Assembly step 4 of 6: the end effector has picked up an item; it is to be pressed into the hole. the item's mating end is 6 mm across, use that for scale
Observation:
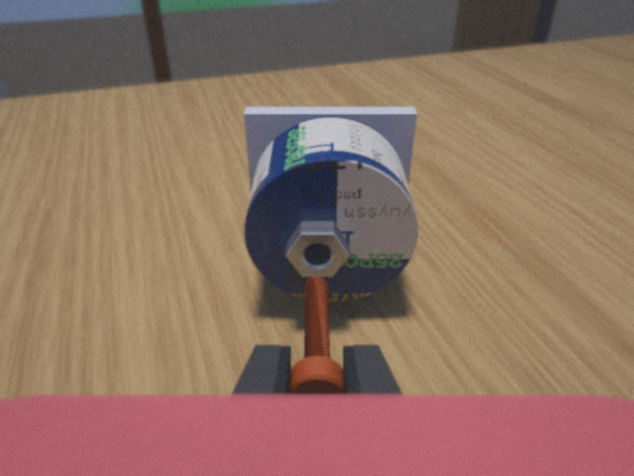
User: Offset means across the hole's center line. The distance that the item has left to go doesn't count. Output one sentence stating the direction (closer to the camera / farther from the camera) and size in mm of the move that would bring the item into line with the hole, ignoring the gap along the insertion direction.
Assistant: Move it 3.0 mm closer to the camera.
